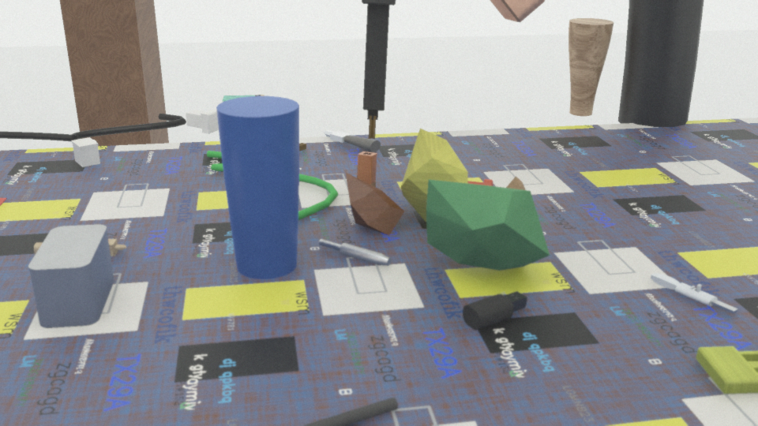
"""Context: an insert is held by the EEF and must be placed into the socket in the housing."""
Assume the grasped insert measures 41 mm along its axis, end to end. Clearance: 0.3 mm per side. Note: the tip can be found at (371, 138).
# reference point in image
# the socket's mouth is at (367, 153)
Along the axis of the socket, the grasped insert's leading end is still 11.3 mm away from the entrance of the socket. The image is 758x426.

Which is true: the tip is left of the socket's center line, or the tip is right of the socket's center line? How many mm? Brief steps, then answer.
Tip at (371, 138), socket at (367, 153)
Gap along the axis ≈ 11.3 mm
Pushed straight in, it lands at (371, 153)
Its miss has a component of 3.5 px right
Scale that way ≈ 1.38 px/mm
Offset = 3.5 / 1.38 = 2.5 mm
Answer: Right, 2.5 mm
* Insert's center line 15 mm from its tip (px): (372, 117)
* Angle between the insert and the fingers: 0°
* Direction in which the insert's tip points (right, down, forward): [-0.05, 0.96, 0.29]
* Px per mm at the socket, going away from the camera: 0.3
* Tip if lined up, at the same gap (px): (368, 138)
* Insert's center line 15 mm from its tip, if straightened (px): (372, 117)
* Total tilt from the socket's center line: 0°
